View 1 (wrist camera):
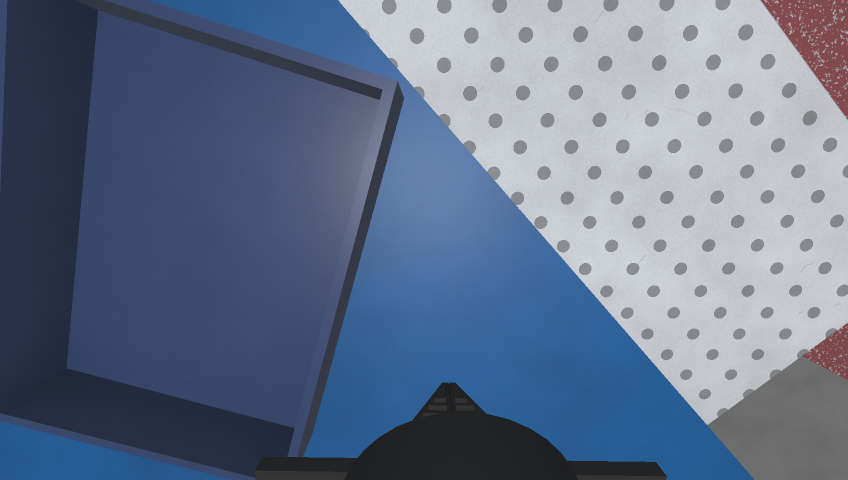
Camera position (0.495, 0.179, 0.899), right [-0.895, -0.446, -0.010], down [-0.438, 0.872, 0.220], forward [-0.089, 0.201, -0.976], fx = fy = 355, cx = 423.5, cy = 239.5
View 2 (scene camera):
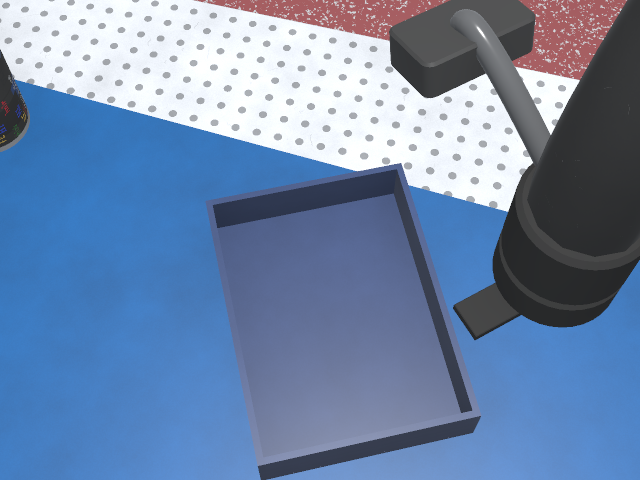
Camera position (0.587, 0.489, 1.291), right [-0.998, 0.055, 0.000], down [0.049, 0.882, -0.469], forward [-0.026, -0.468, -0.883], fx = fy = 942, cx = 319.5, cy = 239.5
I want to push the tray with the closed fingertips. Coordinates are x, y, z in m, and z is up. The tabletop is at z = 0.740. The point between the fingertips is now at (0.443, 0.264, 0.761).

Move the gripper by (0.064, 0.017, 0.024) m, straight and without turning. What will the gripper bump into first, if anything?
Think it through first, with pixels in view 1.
Path of the gripper's tip: (448, 391) to (277, 400)
Height above the table: 0.021 m to 0.045 m
Nothing is in the way.
Answer: Nothing

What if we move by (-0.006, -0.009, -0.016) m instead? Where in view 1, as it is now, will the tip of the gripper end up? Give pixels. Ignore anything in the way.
(467, 360)

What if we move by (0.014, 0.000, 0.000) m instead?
(420, 379)
